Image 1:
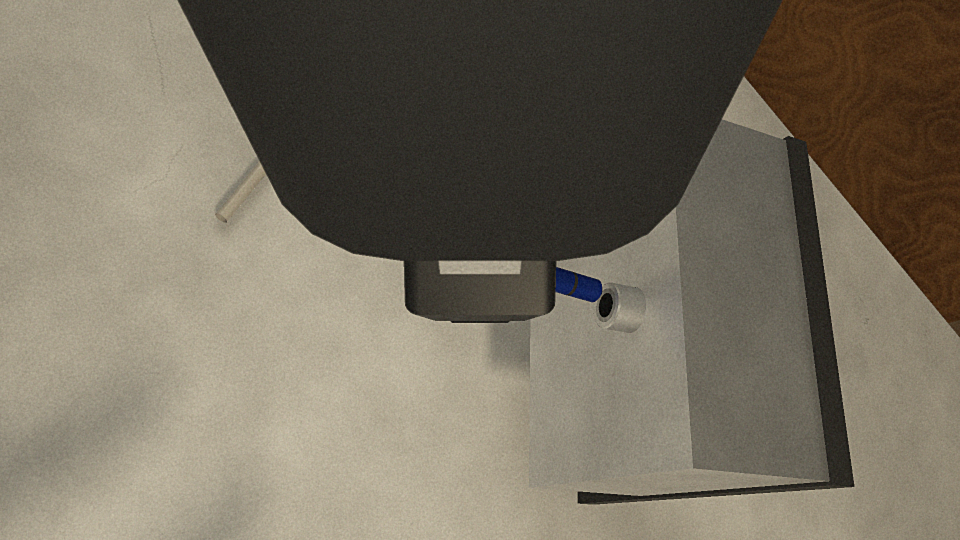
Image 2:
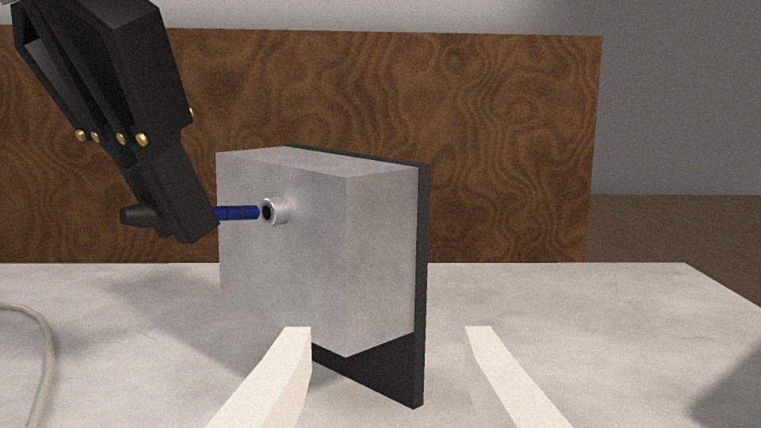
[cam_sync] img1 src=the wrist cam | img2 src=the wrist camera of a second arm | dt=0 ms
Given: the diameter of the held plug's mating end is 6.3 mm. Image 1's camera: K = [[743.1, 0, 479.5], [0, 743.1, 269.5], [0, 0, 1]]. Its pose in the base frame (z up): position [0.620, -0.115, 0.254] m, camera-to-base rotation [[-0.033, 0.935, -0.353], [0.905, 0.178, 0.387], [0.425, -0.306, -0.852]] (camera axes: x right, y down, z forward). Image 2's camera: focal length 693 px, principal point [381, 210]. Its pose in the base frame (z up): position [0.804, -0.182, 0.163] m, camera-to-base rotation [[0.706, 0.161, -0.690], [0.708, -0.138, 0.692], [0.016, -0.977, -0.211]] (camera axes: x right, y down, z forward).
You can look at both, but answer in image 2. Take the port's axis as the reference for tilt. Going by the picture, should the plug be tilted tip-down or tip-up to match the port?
tip-up
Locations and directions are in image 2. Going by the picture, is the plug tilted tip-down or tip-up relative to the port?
tip-down
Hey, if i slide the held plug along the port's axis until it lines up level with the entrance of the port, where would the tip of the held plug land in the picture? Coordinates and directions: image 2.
[262, 211]
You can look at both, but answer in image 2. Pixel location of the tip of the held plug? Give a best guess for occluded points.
[257, 212]
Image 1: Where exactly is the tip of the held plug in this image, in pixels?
[597, 291]
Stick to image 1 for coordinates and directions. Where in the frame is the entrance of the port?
[605, 305]
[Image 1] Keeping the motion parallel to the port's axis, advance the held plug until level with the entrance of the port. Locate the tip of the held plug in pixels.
[605, 293]
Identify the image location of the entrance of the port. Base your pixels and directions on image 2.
[266, 212]
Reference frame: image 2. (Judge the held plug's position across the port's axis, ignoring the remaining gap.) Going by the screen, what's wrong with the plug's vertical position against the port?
It's high
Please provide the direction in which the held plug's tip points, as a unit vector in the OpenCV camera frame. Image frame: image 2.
[0.72, -0.02, 0.69]
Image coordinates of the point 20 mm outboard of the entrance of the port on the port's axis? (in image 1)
[540, 292]
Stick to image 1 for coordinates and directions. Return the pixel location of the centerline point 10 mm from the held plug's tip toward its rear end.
[567, 282]
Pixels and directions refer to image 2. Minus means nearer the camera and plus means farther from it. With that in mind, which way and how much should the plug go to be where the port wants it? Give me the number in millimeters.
-3 mm
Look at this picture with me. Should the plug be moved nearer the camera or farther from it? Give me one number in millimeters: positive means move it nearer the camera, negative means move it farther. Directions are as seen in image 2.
+3 mm
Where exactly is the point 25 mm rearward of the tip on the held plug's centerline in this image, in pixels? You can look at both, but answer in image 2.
[206, 213]
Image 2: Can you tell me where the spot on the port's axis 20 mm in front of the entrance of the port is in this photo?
[227, 219]
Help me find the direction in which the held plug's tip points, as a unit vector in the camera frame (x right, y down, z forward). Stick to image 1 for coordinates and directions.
[0.85, 0.24, 0.47]
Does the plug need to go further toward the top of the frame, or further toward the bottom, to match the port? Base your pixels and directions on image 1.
Further toward the bottom
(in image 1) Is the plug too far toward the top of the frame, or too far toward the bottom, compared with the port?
Too far toward the top
